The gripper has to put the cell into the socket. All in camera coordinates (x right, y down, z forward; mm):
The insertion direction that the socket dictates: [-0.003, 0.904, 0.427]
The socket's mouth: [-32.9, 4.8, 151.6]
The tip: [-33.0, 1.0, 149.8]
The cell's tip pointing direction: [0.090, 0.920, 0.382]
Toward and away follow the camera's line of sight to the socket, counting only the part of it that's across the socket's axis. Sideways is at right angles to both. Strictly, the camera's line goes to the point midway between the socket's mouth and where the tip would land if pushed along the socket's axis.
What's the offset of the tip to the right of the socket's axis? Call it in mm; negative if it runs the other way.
0
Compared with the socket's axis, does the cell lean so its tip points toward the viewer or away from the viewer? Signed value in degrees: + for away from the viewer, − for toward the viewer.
-4
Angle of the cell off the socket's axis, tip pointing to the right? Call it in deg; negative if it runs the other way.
5
